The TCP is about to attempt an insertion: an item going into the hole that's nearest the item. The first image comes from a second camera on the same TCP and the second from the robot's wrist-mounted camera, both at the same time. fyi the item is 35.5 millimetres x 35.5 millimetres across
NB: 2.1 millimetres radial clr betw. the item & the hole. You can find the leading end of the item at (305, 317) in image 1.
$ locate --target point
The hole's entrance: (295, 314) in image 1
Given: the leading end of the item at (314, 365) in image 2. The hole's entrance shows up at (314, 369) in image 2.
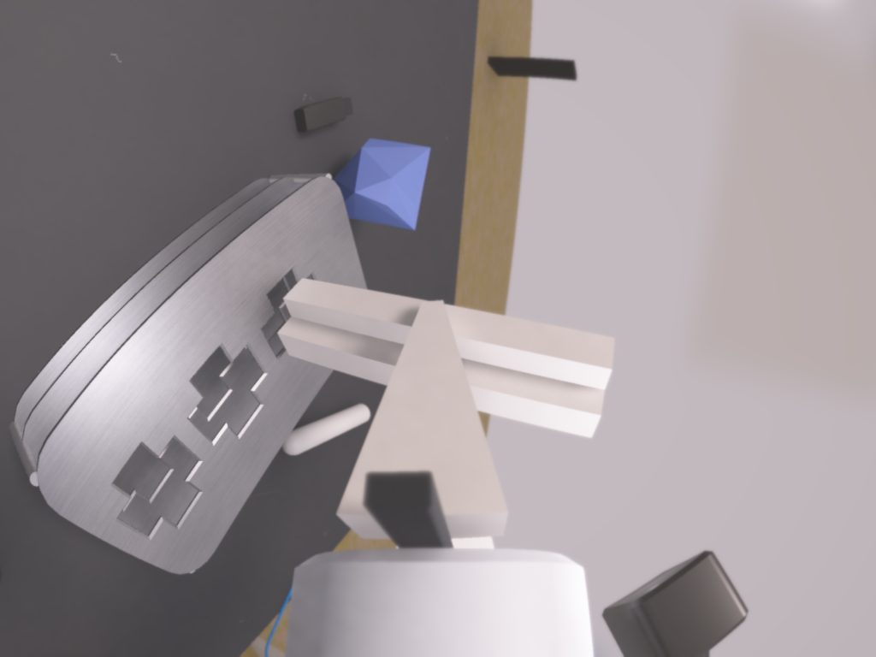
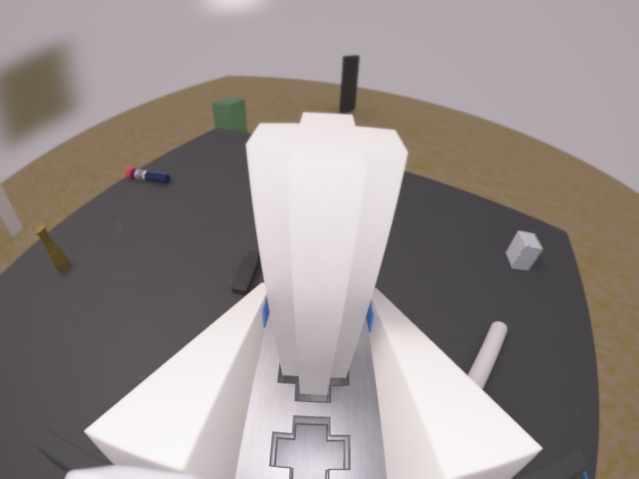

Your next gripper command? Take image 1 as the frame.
It's lined up and straight, so guide it straight in.
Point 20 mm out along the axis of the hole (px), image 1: (328, 322)
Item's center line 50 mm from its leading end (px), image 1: (399, 340)
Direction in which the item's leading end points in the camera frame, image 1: [-0.92, -0.19, 0.33]
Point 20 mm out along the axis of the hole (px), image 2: (314, 355)
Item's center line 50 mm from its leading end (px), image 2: (317, 321)
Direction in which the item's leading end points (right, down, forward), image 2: [-0.04, 0.75, 0.66]
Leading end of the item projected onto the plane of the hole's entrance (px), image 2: (314, 369)
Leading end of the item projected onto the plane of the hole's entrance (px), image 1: (295, 315)
